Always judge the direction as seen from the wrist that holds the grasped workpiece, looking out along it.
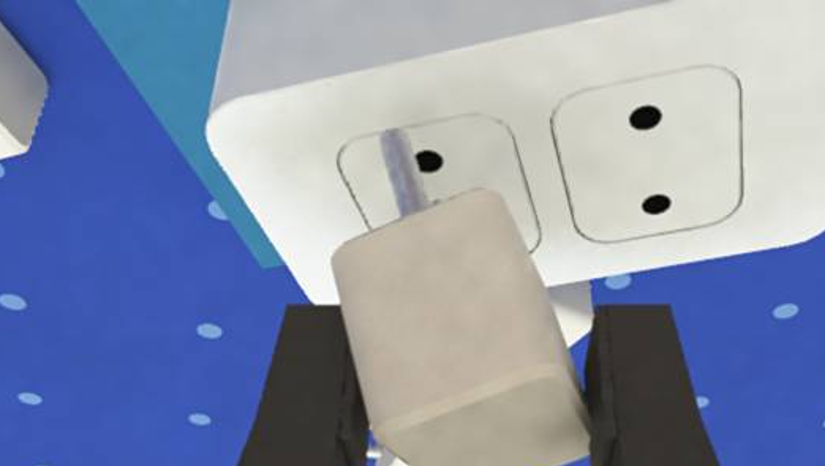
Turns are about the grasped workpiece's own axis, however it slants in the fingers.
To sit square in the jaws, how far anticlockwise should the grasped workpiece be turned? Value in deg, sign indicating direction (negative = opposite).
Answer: -16
